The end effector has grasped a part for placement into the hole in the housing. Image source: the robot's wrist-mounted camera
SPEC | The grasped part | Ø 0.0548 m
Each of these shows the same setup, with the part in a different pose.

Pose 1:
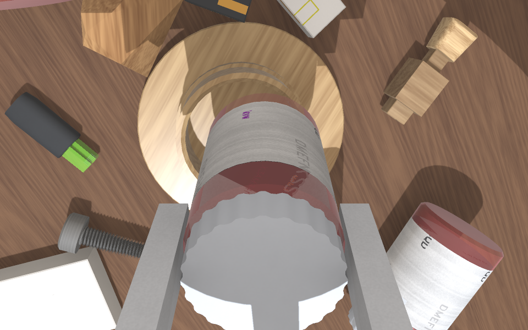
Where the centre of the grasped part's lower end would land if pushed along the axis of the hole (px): x=262, y=139
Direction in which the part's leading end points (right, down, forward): [0.00, -0.52, 0.86]

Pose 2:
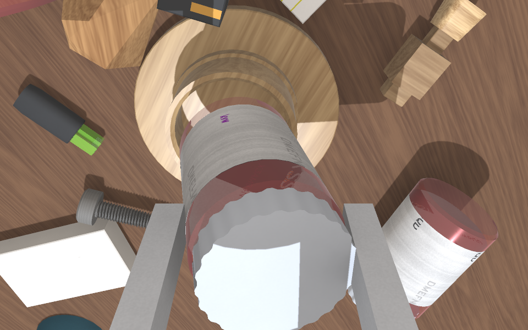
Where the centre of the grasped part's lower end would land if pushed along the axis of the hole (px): x=237, y=135
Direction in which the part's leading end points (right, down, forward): [-0.20, -0.48, 0.85]
